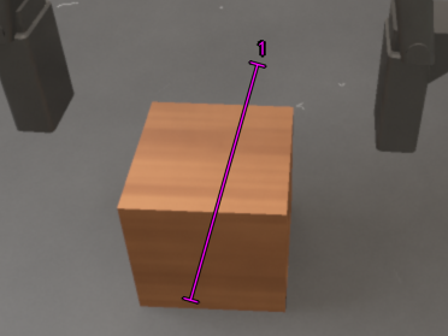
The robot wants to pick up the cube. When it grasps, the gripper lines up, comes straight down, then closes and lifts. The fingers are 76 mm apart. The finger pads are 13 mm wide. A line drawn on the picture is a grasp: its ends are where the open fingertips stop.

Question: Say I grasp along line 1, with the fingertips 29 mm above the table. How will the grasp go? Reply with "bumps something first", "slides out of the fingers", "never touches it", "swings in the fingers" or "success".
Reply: success
